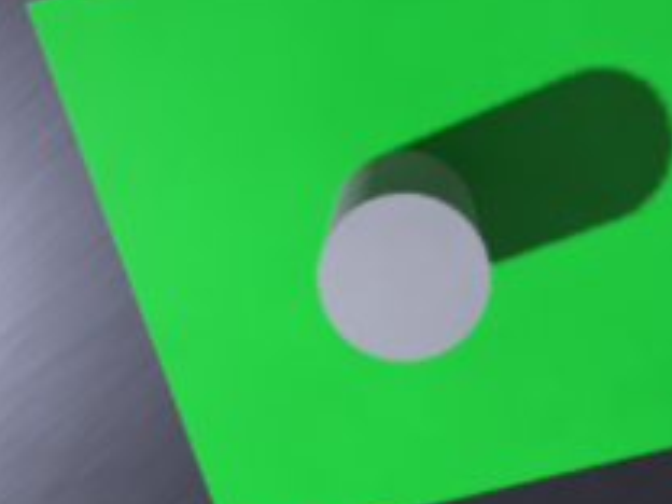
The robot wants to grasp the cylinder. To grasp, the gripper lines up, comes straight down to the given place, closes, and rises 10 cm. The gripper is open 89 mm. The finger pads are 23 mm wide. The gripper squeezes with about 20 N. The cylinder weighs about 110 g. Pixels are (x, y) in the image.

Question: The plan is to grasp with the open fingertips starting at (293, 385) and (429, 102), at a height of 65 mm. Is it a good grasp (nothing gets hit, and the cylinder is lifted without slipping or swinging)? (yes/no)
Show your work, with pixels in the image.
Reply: Way in: clear.
The fingers overlap it by 4 mm from their tips.
Width at the pads: 46 mm
Once gripped, the pads press on it about 5° from head-on.
Weight: about 110 g
Center of mass: (403, 248), 13 mm horizontally from the middle of where it's gripped
The pads can hold that.
Answer: yes
